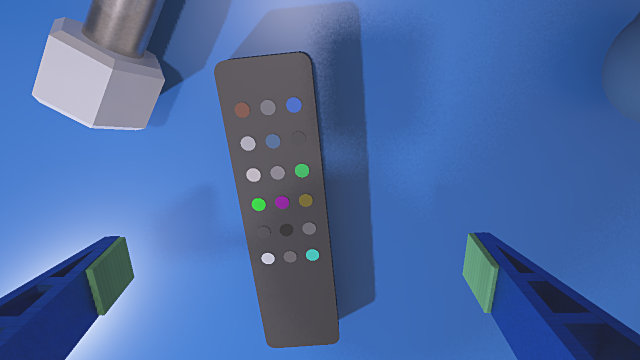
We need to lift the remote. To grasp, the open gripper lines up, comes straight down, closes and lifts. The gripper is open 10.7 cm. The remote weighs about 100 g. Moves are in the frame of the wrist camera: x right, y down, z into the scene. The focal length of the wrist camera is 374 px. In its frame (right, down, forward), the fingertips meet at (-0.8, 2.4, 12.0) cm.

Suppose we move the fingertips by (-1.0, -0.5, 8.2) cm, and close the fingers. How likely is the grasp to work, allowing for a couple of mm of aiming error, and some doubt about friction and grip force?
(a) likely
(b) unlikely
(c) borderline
a

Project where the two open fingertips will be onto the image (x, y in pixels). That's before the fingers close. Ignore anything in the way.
(189, 216) and (387, 213)

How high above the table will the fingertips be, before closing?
0.8 cm
